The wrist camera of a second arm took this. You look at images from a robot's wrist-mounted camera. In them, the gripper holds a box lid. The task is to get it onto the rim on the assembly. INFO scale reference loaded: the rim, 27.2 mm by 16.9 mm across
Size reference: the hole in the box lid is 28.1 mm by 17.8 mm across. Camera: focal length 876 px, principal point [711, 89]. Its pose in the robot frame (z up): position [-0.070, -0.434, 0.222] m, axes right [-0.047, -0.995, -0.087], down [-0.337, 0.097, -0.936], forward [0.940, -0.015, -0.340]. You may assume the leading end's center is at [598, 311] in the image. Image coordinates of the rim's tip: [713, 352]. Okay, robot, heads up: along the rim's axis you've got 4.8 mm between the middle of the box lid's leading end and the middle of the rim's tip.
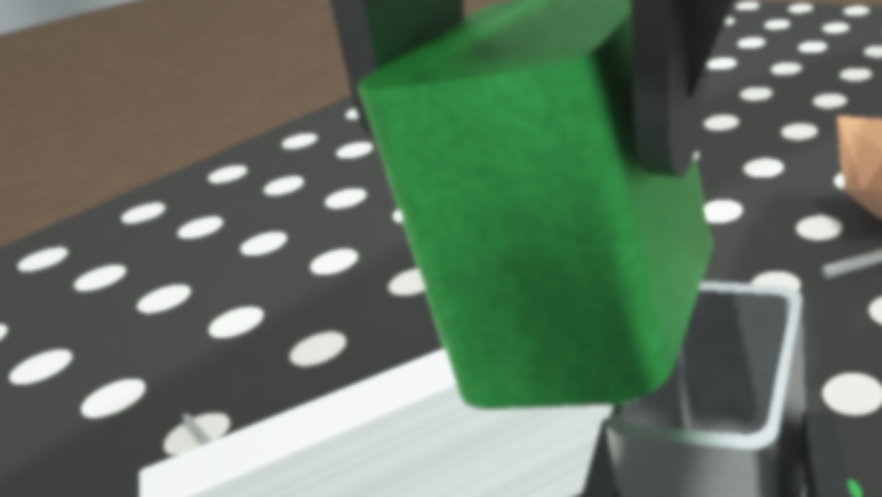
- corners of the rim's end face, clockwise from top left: [668, 280], [803, 287], [773, 450], [600, 434]
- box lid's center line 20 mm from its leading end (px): [555, 144]
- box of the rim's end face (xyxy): [600, 280, 803, 450]
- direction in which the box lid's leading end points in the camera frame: [0.18, 0.93, 0.31]
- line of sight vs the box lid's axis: 60.0°
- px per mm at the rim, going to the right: 9.2
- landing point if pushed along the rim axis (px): [603, 347]
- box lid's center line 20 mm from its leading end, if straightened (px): [577, 144]
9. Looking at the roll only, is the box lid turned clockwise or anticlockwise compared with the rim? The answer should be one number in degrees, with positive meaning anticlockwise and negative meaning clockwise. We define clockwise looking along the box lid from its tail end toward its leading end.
1.8
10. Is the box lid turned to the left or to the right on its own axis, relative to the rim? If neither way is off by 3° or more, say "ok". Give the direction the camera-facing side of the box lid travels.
ok
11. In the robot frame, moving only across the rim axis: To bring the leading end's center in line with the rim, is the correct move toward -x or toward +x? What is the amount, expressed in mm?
-x, 2.6 mm
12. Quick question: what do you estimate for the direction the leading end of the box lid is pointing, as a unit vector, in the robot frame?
[-0.03, -0.09, -0.99]
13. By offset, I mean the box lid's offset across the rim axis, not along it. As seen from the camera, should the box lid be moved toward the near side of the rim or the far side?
near
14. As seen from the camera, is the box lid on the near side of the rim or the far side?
far
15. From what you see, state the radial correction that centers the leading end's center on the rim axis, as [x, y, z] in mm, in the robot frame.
[-2.6, -12.1, -0.3]
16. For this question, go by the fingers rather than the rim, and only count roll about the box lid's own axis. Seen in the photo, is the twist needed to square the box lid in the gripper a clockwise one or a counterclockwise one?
It's a clockwise twist.
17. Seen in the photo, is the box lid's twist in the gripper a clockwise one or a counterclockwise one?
It's a counterclockwise twist.
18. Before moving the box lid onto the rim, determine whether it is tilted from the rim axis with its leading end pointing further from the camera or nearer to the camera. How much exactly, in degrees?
nearer, 2.8°
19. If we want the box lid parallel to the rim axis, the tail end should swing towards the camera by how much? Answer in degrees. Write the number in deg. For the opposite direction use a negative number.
2.8
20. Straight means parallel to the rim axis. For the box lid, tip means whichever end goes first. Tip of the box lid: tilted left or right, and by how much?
Right by 6.4°
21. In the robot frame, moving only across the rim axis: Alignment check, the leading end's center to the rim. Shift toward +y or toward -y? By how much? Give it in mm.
-y, 12.1 mm
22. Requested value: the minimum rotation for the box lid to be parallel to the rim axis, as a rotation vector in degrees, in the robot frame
[7, -2, 0]
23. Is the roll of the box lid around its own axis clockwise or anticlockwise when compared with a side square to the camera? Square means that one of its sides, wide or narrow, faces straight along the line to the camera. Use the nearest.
clockwise
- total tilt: 7.0°
